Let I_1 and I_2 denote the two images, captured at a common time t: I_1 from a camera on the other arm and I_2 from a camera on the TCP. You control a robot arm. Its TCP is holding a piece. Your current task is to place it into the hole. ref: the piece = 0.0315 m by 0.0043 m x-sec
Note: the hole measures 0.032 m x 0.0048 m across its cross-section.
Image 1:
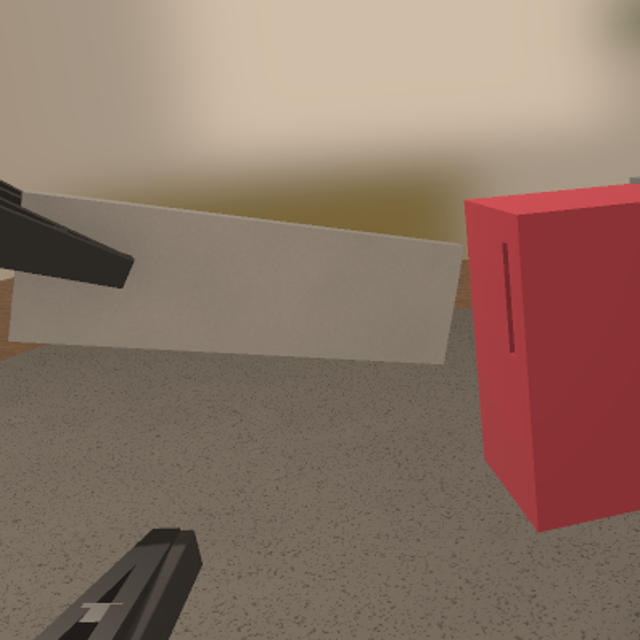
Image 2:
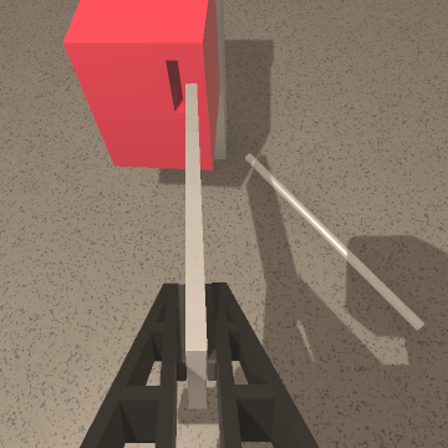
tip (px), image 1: (451, 304)
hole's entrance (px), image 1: (508, 299)
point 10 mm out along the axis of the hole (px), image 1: (474, 304)
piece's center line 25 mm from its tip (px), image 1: (358, 295)
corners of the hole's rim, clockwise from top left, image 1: (502, 241), (507, 243), (515, 357), (509, 352)
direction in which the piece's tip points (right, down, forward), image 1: [0.89, 0.10, 0.44]
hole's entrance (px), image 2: (176, 88)
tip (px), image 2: (191, 117)
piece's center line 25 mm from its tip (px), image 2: (192, 160)
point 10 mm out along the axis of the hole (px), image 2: (173, 106)
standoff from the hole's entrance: 18.2 mm
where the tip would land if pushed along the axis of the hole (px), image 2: (196, 84)
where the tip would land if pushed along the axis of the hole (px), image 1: (517, 295)
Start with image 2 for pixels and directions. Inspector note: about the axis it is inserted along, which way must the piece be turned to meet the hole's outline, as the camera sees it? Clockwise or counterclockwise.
counterclockwise
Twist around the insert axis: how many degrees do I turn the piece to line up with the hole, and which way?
3°, counterclockwise
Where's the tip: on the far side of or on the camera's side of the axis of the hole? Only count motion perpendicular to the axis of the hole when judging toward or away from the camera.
camera's side
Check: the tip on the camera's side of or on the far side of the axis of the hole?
camera's side
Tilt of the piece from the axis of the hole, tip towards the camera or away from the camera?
away
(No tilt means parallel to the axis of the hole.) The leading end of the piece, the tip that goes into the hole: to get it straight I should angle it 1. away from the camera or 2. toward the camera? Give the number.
2
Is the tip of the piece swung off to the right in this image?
No.
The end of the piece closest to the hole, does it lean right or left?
It leans left.
